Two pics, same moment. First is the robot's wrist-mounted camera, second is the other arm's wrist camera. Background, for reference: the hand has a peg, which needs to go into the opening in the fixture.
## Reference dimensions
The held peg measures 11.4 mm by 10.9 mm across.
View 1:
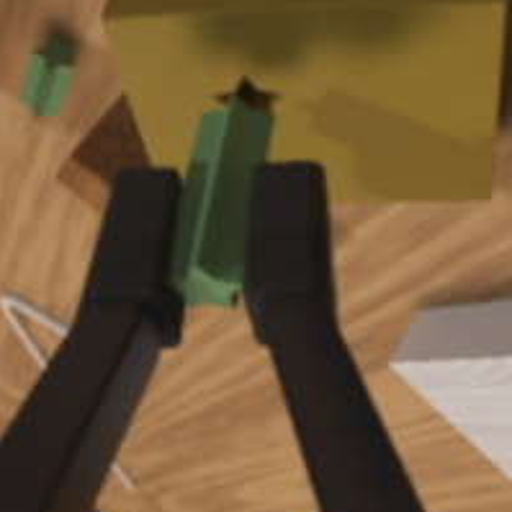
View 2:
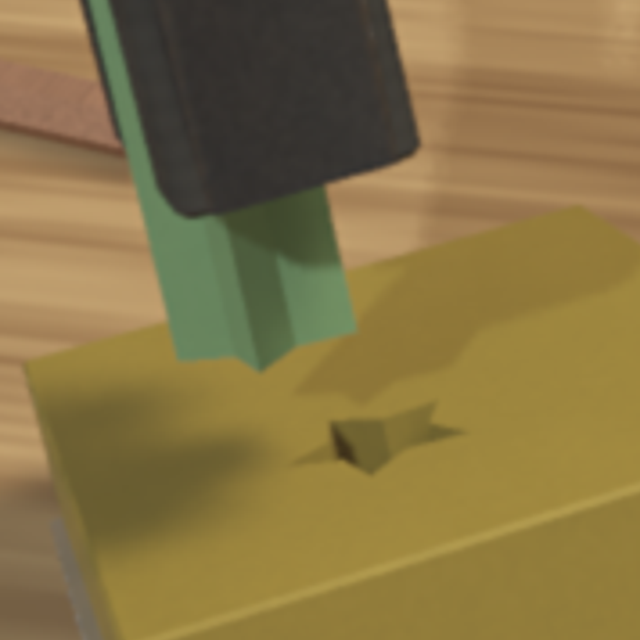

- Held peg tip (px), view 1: (240, 121)
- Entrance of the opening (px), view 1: (249, 103)
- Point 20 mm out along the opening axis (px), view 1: (237, 203)
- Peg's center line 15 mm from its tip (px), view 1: (222, 201)
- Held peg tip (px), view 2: (270, 335)
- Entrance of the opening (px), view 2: (378, 438)
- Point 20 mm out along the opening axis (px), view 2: (309, 142)
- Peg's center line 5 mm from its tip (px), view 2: (253, 262)
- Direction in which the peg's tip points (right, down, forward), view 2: [0.18, 0.94, 0.29]
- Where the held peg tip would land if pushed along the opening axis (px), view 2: (300, 460)
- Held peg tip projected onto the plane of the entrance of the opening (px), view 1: (245, 80)
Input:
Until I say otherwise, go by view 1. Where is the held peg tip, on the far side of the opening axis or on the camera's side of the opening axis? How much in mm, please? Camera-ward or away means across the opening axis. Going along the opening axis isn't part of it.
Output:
5 mm to the camera's side
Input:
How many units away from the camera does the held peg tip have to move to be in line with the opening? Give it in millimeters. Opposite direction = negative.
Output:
5
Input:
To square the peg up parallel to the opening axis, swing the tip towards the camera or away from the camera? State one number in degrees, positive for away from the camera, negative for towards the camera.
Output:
1
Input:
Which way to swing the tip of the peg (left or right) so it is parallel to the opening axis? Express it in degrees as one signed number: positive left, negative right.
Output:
4
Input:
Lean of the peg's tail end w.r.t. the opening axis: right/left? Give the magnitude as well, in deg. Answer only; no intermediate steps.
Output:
4° left
